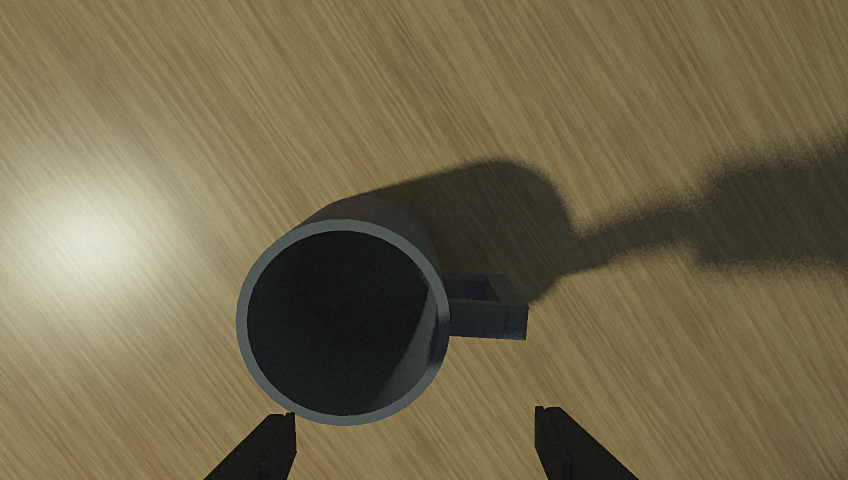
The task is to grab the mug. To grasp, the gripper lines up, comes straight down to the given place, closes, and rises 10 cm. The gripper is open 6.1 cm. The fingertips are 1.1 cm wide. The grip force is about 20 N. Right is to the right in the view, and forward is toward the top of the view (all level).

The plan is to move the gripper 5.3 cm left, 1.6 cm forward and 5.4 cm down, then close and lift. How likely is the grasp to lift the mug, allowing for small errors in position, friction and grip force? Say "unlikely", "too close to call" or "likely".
likely

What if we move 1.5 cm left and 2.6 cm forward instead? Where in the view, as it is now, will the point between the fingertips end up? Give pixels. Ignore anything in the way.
[356, 331]

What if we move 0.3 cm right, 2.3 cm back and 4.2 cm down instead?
[422, 435]
